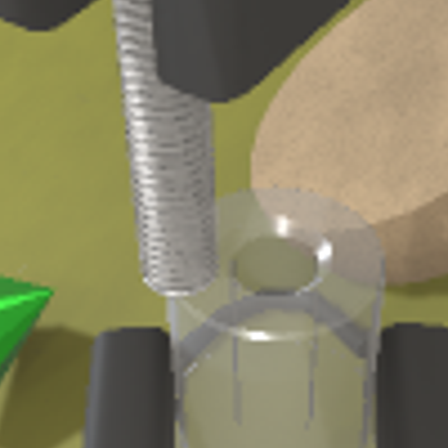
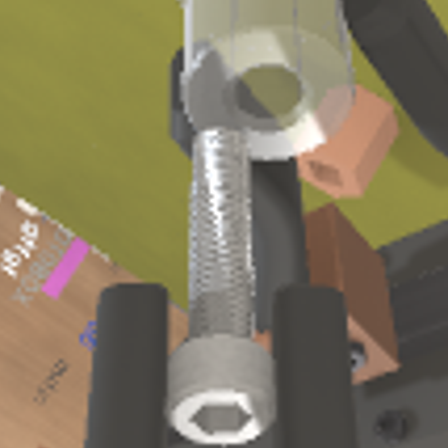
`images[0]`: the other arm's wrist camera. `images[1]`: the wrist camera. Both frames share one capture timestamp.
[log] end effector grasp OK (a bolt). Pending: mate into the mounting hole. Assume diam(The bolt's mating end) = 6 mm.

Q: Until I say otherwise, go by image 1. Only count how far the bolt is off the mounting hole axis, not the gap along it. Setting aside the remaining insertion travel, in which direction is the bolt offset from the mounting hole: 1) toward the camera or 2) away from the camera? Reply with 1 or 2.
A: 1
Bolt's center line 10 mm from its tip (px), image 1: (172, 169)
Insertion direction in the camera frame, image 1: [0.01, 0.70, 0.72]
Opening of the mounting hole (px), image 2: (268, 98)
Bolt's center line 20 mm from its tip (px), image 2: (220, 297)
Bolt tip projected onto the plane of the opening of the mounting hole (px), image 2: (220, 142)
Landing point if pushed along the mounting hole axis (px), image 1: (180, 277)
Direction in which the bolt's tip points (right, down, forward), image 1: [0.01, 0.70, 0.72]
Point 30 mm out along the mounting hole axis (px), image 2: (280, 341)
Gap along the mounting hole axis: 0.6 mm
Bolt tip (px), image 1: (180, 271)

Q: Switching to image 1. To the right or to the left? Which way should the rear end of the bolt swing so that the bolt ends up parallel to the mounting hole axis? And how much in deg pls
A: 0°

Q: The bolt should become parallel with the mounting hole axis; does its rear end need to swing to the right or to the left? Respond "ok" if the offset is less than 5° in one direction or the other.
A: ok
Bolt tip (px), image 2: (220, 146)
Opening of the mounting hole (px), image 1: (274, 255)
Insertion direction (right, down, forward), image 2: [0.00, -0.75, 0.66]
